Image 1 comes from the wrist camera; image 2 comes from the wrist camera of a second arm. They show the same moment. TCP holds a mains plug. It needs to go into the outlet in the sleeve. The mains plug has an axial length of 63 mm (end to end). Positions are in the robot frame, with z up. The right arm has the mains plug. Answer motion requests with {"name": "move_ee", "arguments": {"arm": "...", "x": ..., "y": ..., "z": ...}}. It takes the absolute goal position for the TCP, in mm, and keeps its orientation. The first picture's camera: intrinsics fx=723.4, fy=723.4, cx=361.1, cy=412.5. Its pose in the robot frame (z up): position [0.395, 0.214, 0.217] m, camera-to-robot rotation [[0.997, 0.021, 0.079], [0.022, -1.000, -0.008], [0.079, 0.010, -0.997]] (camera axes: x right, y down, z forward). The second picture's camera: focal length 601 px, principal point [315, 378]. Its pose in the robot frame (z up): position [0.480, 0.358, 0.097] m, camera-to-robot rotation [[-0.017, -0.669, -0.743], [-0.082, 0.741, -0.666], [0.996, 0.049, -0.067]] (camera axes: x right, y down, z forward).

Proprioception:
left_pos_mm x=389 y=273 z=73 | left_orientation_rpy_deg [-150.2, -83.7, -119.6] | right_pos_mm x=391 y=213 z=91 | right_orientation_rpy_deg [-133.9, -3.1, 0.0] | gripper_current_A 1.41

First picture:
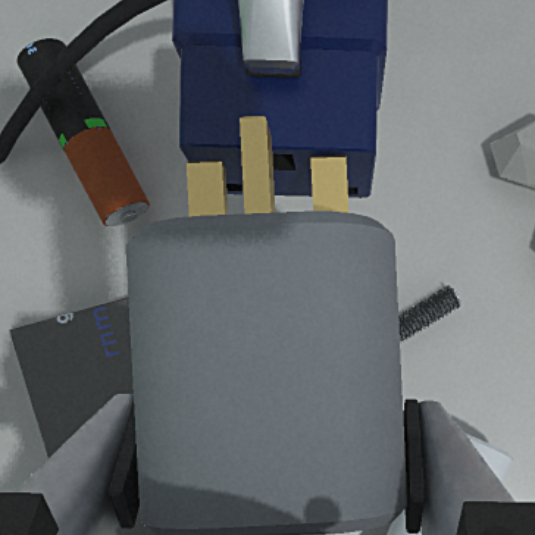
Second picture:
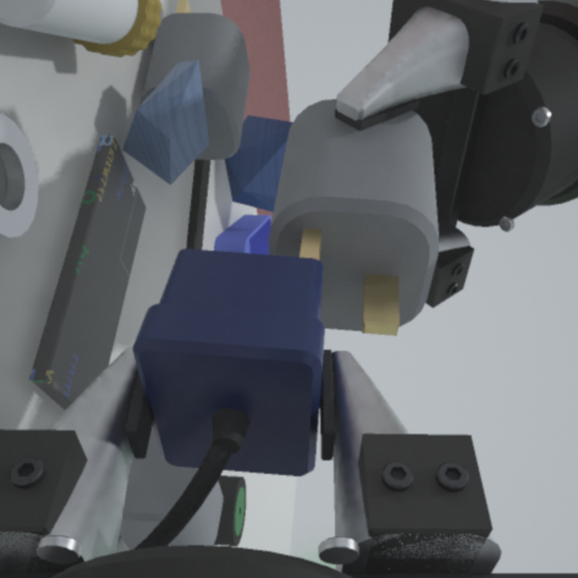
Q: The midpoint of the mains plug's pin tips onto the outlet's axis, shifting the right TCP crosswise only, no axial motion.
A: {"name": "move_ee", "arguments": {"arm": "right", "x": 394, "y": 213, "z": 70}}
